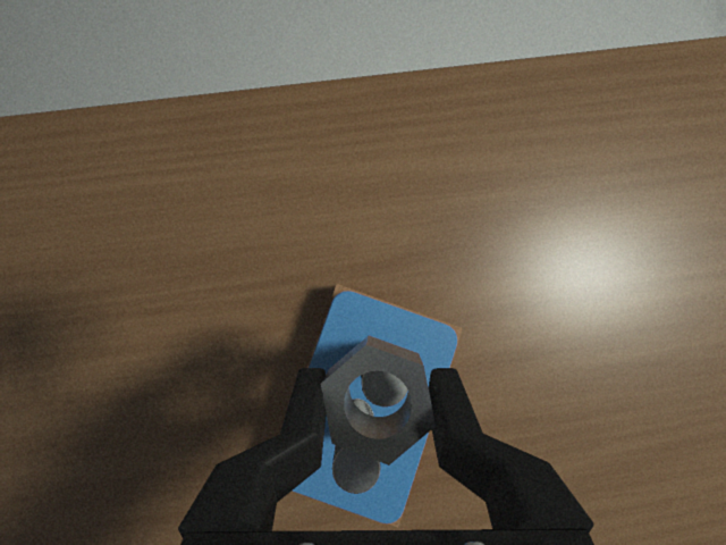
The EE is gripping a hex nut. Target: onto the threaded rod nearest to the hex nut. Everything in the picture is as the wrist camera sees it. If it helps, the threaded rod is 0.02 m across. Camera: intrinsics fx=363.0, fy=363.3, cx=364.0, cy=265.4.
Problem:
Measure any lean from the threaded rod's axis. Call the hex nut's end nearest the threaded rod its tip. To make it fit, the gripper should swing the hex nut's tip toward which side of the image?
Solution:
Left
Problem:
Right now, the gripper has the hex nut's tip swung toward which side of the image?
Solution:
Right
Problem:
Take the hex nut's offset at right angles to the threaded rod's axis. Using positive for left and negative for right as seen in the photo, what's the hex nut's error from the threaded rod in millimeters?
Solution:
+3.9 mm
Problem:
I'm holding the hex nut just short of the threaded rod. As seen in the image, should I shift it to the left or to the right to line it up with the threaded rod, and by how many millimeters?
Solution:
To the right, 3.9 mm
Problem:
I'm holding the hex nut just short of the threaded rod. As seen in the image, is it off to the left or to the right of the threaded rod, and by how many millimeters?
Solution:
To the left, 3.9 mm
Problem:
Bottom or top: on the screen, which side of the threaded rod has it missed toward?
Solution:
top
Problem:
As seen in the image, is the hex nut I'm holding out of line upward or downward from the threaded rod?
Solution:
upward
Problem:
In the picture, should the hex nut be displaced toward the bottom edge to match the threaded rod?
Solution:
Yes
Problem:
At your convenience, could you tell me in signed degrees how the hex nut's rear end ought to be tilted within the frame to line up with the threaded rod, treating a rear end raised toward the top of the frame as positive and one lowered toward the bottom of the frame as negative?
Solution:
+4°
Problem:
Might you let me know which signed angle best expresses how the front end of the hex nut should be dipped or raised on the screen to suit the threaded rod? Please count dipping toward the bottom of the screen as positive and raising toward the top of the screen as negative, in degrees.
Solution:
+4°
